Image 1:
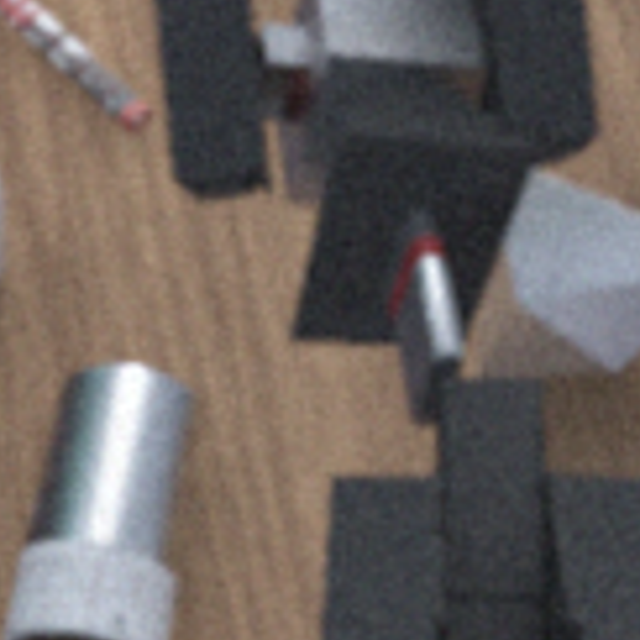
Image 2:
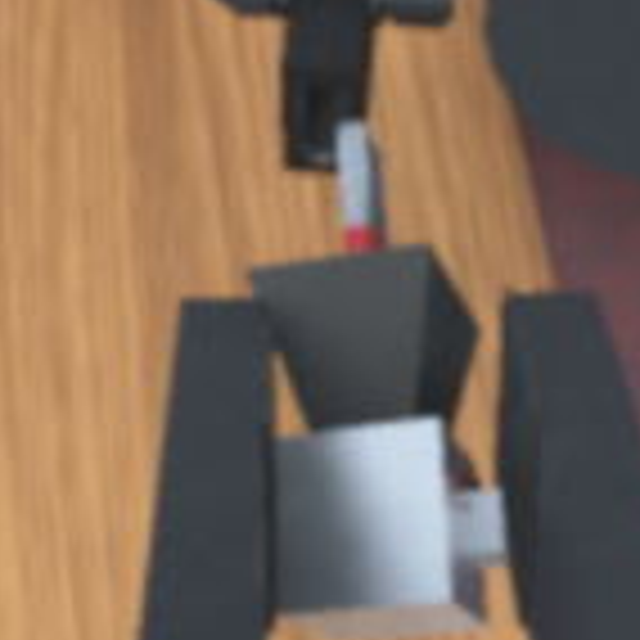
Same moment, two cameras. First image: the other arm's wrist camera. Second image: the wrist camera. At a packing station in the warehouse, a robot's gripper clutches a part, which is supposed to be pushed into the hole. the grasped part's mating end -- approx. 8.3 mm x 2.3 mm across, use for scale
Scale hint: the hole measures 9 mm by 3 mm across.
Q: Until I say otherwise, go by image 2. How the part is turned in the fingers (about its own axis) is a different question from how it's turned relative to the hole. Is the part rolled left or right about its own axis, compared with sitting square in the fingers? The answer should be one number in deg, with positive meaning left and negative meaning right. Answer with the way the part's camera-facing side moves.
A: 15.6

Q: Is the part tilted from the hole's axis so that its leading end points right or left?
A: left

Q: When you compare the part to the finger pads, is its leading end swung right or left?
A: left

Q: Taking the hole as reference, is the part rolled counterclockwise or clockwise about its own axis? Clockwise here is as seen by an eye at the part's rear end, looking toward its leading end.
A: counterclockwise

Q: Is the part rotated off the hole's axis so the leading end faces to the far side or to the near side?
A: near side

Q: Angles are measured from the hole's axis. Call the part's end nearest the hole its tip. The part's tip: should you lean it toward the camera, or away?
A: away
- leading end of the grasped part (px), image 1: x=437, y=392
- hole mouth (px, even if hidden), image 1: x=486, y=414
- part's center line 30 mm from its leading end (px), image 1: x=380, y=109
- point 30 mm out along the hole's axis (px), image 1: x=479, y=52
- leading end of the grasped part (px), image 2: x=360, y=142
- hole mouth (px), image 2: x=321, y=123
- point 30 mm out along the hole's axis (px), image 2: x=281, y=426
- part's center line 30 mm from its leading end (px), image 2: x=382, y=496
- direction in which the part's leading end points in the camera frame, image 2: [-0.04, -0.95, 0.31]
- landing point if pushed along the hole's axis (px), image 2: x=361, y=126
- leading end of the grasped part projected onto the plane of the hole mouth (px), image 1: x=438, y=415

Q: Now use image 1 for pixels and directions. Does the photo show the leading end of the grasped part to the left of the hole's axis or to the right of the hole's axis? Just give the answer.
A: left

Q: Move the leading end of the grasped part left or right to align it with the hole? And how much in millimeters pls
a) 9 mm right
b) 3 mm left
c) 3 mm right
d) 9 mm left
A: c
